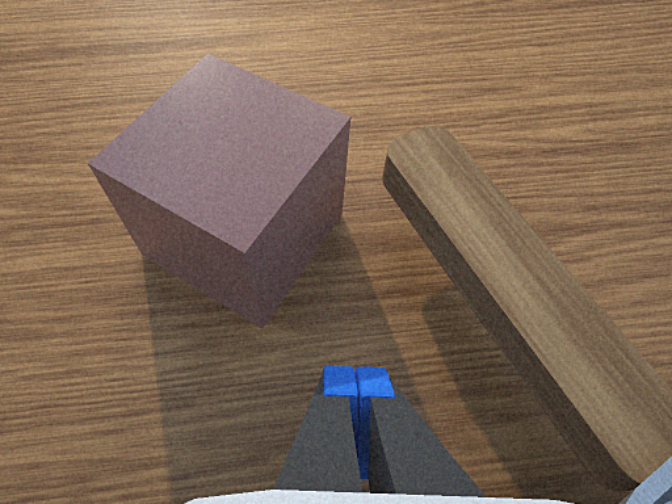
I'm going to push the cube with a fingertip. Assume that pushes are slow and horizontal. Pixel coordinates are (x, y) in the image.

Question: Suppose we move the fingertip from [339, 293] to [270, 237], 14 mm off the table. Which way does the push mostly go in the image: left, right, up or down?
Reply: left

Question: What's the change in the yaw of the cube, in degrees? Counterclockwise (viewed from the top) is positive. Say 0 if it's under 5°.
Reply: 0
